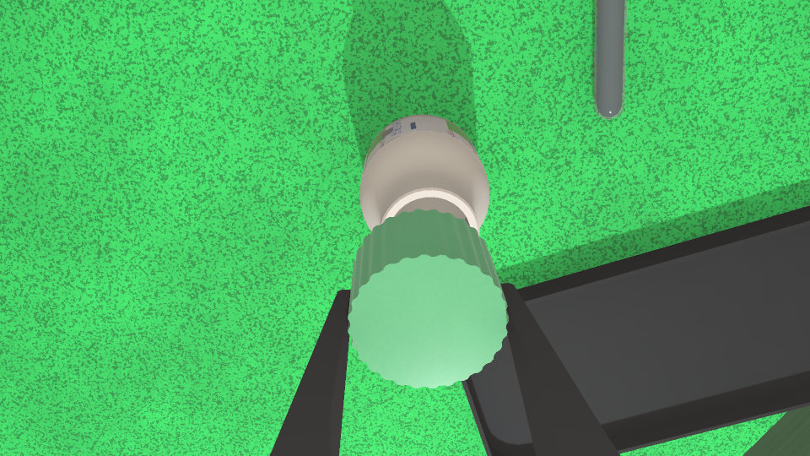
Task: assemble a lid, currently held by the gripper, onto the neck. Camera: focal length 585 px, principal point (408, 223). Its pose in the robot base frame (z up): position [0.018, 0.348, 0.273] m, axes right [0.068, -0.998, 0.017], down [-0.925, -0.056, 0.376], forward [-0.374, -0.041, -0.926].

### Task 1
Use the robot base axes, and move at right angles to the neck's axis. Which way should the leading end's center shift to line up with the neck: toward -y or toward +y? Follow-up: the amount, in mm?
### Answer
4.0 mm -y

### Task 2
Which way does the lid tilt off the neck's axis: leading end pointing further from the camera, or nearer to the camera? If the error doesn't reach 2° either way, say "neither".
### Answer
Nearer

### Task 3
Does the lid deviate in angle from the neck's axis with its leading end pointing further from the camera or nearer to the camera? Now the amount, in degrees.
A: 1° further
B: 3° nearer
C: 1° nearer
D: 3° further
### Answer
B

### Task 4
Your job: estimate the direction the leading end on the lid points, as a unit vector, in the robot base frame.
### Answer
[0.06, 0.02, -1.00]

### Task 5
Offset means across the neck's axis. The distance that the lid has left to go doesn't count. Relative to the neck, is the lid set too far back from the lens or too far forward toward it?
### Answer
Too far forward toward the lens, 3.0 mm.

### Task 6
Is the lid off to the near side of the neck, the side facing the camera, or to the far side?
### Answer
near

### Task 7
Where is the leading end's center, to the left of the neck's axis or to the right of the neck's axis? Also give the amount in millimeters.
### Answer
3.6 mm left

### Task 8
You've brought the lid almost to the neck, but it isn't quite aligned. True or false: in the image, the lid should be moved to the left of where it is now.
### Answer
False

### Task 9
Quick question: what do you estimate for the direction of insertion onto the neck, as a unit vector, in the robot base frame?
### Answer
[0.00, 0.00, -1.00]
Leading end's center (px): (422, 272)
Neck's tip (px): (429, 235)
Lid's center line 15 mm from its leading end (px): (425, 299)
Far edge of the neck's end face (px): (434, 278)
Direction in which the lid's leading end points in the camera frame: [-0.03, -0.43, 0.90]
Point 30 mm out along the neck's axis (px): (434, 273)
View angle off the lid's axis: 30°
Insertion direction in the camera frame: [-0.02, -0.38, 0.93]
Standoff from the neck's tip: 33.9 mm
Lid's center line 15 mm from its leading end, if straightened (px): (424, 296)
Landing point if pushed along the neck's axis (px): (419, 229)
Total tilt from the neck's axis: 3°
